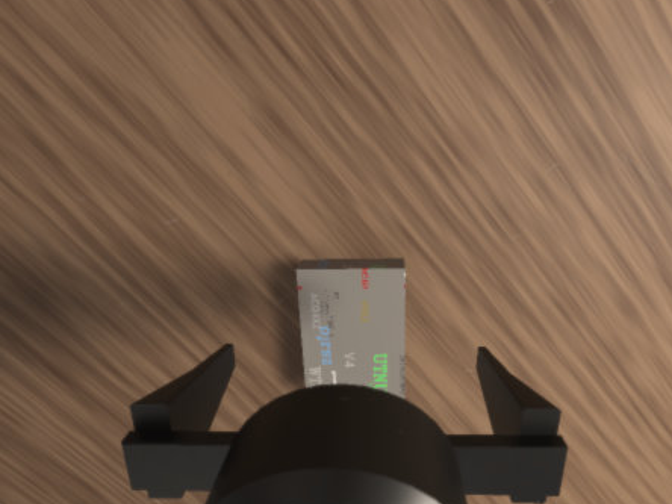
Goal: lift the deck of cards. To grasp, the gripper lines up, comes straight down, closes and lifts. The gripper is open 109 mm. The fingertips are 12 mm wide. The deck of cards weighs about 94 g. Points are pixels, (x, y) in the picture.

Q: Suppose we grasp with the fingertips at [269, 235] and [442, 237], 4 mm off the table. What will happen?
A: The fingers miss it, and close on air.
